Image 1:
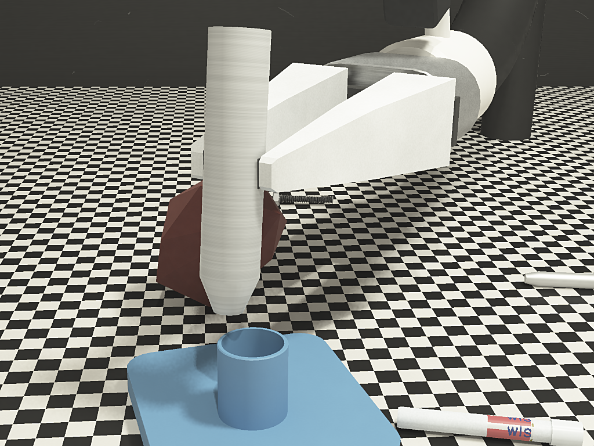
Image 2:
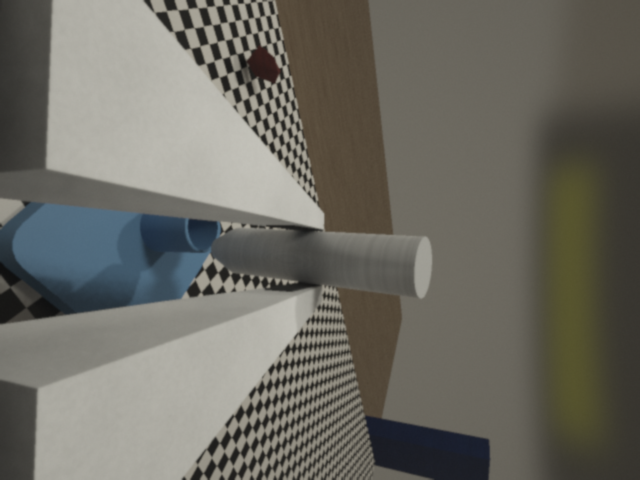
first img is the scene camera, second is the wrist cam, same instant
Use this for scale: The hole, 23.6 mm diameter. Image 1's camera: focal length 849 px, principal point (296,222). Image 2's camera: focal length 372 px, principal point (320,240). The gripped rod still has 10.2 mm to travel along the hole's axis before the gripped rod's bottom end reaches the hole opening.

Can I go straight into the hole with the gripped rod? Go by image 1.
Not yet. Tilt the gripped rod's rear end 3 deg left and 9 deg closer to the camera, pivoting on its tip. Shift the gripped rod 9.1 mm right and 5.8 mm closer to the camera. Then push it straight in.
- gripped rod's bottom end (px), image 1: (228,311)
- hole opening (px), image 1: (252,342)
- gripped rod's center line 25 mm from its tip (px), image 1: (230,246)
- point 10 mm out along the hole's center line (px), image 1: (252,318)
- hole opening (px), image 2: (203,227)
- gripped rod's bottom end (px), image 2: (219,248)
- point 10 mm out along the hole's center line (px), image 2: (219,227)
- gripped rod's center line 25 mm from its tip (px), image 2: (257,252)
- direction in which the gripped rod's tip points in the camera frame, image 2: [-0.86, -0.05, 0.52]
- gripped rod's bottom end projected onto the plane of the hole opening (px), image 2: (202,248)
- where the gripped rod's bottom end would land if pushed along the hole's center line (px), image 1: (228,335)

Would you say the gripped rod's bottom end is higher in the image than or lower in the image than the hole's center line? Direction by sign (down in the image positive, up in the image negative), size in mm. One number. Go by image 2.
10.8

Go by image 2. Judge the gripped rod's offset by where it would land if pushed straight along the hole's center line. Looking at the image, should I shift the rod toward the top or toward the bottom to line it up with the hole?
Shift it toward the top of the image.
